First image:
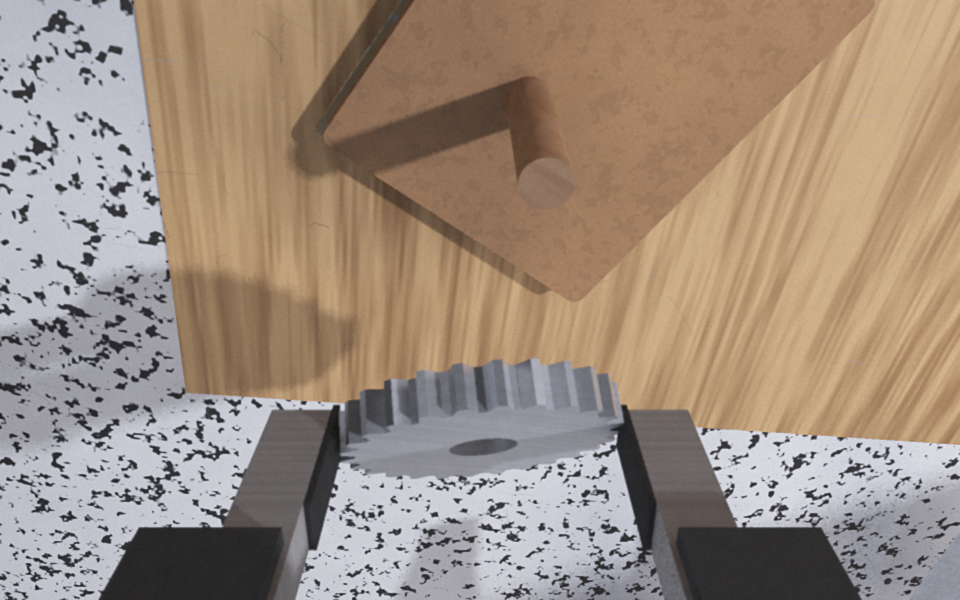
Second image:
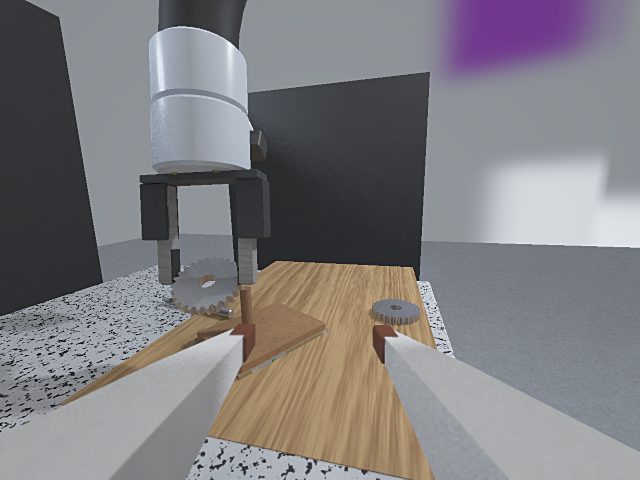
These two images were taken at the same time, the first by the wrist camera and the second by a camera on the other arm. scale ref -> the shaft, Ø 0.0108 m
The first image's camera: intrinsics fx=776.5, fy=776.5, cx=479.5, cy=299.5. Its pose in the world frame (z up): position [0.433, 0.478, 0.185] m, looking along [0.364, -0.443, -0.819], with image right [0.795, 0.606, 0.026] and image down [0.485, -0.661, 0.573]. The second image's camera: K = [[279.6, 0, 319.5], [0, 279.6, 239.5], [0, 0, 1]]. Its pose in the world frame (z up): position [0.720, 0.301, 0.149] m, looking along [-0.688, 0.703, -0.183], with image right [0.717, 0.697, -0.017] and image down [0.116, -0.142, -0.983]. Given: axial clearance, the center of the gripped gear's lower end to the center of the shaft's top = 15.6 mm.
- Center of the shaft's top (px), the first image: (546, 184)
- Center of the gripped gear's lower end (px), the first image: (478, 407)
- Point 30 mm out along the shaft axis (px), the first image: (565, 271)
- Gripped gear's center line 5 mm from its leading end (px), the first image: (481, 431)
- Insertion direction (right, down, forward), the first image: [-0.03, -0.57, 0.82]
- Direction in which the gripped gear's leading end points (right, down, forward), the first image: [-0.11, -0.91, 0.40]
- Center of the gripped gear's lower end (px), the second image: (209, 287)
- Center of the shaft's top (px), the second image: (245, 287)
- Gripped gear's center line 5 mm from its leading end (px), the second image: (208, 283)
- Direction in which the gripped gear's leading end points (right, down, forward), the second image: [-0.01, 0.75, 0.67]
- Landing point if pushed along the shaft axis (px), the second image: (211, 304)
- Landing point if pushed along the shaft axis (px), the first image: (477, 358)

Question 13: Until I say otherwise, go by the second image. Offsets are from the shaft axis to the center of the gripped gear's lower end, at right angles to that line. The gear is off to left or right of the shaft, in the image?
Left

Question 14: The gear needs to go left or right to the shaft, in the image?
Right

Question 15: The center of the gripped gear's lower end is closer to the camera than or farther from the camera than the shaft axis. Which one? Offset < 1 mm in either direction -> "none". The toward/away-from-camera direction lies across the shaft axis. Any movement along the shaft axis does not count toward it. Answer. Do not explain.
Closer

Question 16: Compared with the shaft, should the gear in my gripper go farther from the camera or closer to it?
It should go farther from the camera.

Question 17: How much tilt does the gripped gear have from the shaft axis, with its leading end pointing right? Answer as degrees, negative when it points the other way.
9

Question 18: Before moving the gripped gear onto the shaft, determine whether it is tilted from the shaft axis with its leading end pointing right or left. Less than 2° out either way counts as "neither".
Right

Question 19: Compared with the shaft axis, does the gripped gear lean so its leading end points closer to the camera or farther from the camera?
Farther

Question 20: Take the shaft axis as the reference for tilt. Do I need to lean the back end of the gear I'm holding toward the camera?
No.

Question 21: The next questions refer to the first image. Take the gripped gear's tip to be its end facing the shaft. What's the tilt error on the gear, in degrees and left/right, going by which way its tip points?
2° left

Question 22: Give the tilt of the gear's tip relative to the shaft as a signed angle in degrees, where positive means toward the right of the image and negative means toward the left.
-2°
